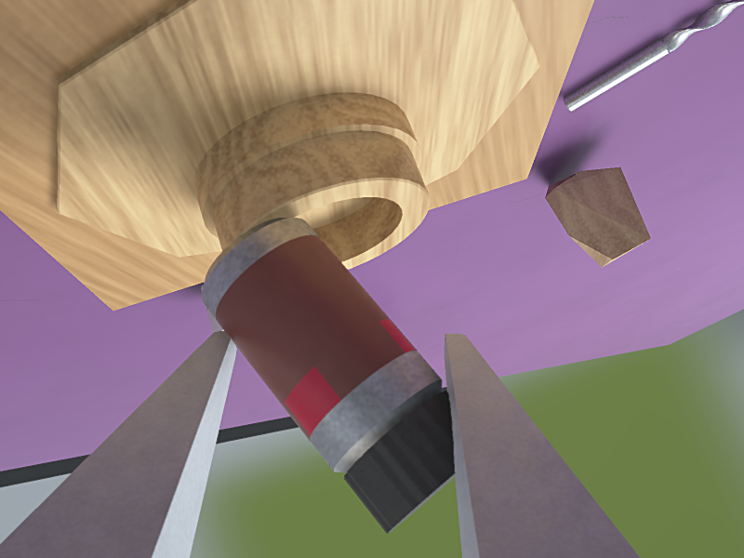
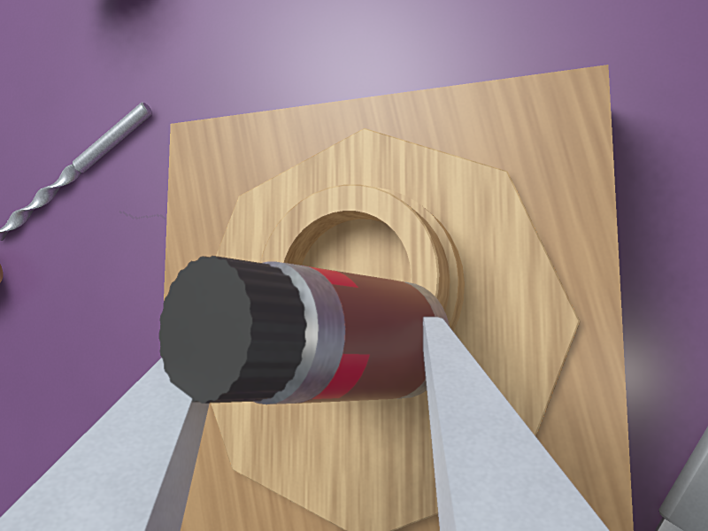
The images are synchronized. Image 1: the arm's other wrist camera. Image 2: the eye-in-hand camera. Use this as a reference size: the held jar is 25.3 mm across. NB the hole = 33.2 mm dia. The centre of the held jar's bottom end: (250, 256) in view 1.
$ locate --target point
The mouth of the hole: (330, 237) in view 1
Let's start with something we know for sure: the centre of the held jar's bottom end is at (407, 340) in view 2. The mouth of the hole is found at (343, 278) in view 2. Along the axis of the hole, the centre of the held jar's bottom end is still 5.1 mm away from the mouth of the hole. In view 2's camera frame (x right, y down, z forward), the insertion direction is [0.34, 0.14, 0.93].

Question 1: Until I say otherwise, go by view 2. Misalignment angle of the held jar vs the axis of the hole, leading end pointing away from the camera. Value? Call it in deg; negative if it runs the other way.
-20
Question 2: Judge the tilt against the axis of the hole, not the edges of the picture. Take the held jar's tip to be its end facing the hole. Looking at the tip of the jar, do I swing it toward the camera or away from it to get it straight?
Away
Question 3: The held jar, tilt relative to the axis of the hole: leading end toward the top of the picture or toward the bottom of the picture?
Up
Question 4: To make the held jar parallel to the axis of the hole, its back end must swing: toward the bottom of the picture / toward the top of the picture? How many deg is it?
6° up
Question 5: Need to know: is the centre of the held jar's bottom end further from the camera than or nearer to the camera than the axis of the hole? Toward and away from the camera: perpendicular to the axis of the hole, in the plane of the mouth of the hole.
Nearer
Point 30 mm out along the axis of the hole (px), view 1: (375, 365)
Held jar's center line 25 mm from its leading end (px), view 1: (329, 353)
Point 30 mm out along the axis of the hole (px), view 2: (290, 260)
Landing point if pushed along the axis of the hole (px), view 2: (413, 340)
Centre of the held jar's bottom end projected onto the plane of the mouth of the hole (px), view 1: (243, 233)
